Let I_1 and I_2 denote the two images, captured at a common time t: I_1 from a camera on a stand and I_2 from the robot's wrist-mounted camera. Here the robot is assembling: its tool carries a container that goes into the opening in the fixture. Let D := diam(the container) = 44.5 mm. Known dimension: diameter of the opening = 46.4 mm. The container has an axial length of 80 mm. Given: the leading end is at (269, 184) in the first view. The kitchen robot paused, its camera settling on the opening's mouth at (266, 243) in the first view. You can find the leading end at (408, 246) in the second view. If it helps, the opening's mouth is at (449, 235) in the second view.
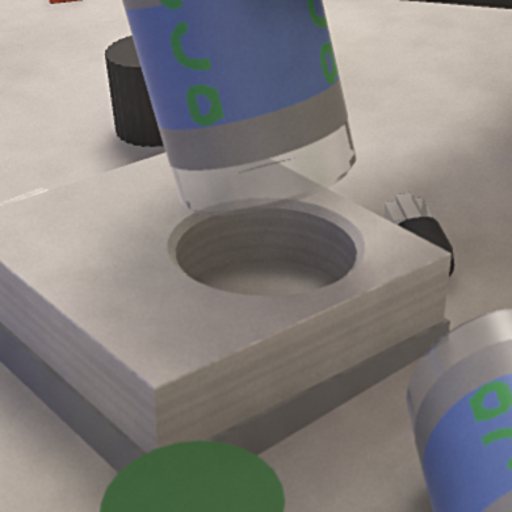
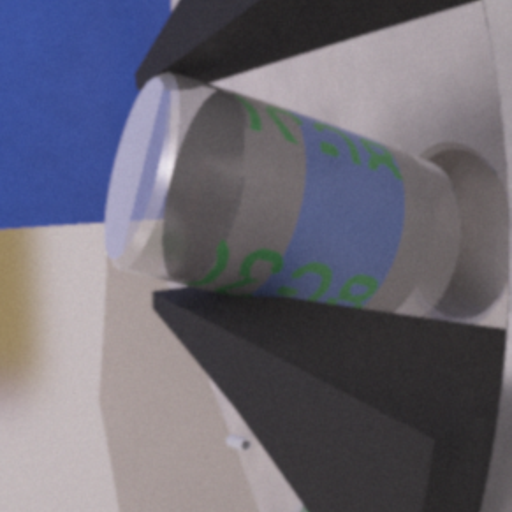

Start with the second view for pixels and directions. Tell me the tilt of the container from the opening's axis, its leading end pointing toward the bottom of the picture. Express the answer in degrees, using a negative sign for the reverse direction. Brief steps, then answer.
Leading end at (408, 246)
50 mm back along its center line: (252, 200)
If it were straight, that would be at (249, 268)
The difference has a component of 67.3 px toward the top of the picture
At about 4.4 px/mm, that's 67.3 / 4.4 = 15.3 mm
Its rear end leans asin(15.3 / 50) = 18° that way, so its leading end points toward the bottom of the picture
=> 18
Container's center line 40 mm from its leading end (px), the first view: (228, 22)
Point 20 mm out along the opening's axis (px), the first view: (266, 171)
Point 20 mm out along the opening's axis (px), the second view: (400, 243)
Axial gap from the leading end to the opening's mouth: 17.0 mm
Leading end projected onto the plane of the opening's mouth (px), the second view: (449, 239)
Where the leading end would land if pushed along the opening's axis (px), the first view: (269, 244)
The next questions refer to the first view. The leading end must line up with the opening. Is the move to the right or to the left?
Left
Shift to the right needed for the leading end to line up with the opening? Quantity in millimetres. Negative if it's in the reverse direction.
-0.8
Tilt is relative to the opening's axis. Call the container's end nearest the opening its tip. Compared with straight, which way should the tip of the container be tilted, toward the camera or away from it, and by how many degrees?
Away from the camera, 11°
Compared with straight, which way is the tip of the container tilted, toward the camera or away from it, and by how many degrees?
Toward the camera, 11°
